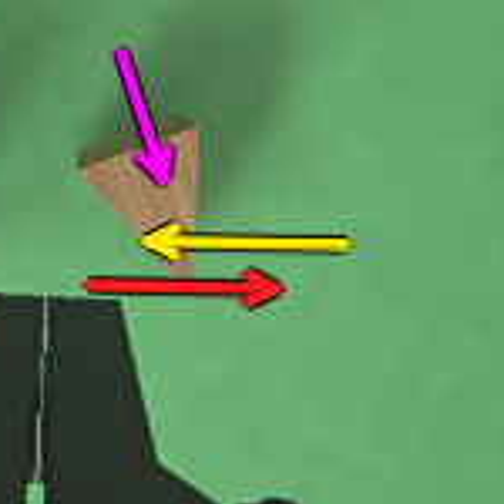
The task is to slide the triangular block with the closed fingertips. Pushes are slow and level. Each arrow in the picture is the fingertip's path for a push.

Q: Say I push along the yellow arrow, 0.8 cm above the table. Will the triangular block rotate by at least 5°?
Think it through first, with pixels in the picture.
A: The push goes from [344, 245] to [148, 241].
In the picture, it goes mostly left.
The center of mass is at [150, 185]. Projected to the push's height, it's at [146, 180].
The push's line passes below the center of mass.
Pushing left, below the center of mass, turns it clockwise.
Answer: Yes.
